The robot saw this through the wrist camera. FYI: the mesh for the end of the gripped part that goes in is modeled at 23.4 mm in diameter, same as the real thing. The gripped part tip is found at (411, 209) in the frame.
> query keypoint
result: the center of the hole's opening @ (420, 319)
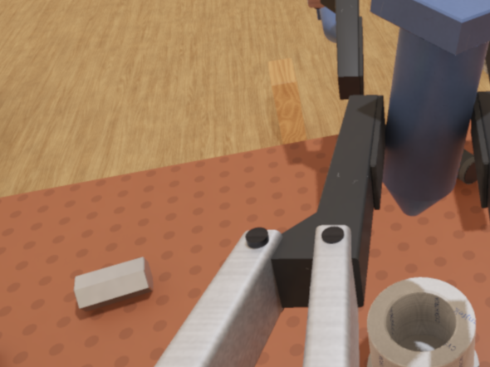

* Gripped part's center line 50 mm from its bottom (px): (436, 72)
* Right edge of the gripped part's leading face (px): (421, 210)
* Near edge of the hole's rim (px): (422, 350)
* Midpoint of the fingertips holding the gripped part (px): (427, 113)
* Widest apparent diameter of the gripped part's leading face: 20 px
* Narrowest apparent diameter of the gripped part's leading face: 13 px
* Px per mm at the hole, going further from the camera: 2.5
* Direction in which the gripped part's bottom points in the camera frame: [-0.11, 0.82, 0.56]
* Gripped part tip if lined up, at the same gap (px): (417, 235)
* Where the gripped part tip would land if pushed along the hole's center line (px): (415, 291)

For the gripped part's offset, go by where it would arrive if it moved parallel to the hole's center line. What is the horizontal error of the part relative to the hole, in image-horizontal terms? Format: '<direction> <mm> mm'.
left 1.5 mm

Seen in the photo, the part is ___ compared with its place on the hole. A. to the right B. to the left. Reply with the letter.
B

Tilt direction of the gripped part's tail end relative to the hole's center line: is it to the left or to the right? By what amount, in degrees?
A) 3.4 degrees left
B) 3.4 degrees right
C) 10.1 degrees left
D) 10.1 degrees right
D

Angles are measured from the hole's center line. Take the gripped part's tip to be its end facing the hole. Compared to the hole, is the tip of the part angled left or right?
Left.

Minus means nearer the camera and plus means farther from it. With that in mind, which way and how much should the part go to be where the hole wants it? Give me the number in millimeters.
-11.7 mm

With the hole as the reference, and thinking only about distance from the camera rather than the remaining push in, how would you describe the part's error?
Further from the camera than the target
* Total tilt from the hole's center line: 10.1 degrees
